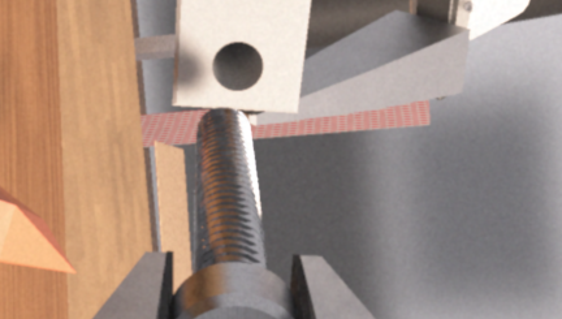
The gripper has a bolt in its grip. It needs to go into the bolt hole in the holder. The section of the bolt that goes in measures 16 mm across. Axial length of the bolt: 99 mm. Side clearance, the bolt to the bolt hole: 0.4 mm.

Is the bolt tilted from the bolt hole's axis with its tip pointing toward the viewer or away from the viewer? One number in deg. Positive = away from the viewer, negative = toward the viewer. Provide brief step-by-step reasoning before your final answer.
If it were straight, the bolt would be seen about 22° from end-on
It's seen about 24° from end-on
Its rear end leans 24 - 22 = 2° away from the viewer, so its tip points toward the viewer
Final answer: -2
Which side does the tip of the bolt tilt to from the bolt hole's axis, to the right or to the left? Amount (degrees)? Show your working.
Tip at [223, 130]
50 mm back along its center line: [227, 215]
If it were straight, that would be at [223, 209]
The difference has a component of 3.6 px to the right
At about 4.23 px/mm, that's 3.6 / 4.23 = 0.9 mm
Its rear end leans asin(0.9 / 50) = 1° that way, so its tip points to the left
Final answer: left, 1°
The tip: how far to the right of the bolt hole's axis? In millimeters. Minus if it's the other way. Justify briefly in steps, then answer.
Tip at [223, 130], bolt hole at [237, 66]
Gap along the axis ≈ 29.8 mm
Pushed straight in, it lands at [222, 96]
Its miss has a component of 16.2 px to the left
Scale that way ≈ 3.04 px/mm
Offset = 16.2 / 3.04 = 5.3 mm
Final answer: -5.3
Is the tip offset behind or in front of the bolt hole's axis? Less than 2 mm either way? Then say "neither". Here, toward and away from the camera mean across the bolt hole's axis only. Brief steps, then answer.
Tip at [223, 130], bolt hole at [237, 66]
Gap along the axis ≈ 29.8 mm
Pushed straight in, it lands at [222, 96]
Its miss has a component of 29.0 px away from the viewer
Scale that way ≈ 2.91 px/mm
Offset = 29.0 / 2.91 = 10.0 mm
Final answer: behind
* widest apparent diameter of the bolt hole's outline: 51 px
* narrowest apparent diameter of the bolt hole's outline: 49 px
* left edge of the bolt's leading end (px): [198, 131]
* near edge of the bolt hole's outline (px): [236, 41]
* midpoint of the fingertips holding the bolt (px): [232, 276]
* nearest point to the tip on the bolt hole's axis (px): [239, 97]
